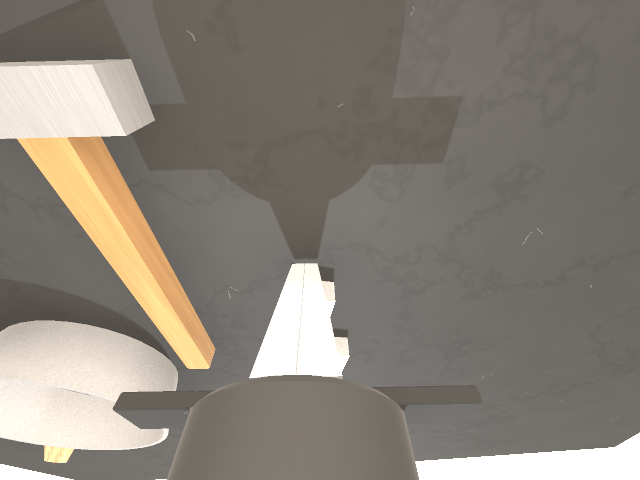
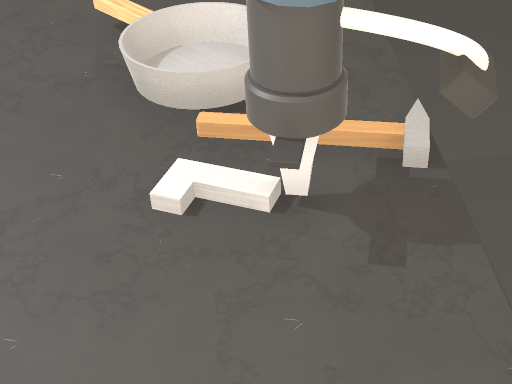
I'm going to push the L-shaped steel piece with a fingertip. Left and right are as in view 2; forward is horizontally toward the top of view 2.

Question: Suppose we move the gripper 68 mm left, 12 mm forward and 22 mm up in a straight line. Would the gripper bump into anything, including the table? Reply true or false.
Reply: true
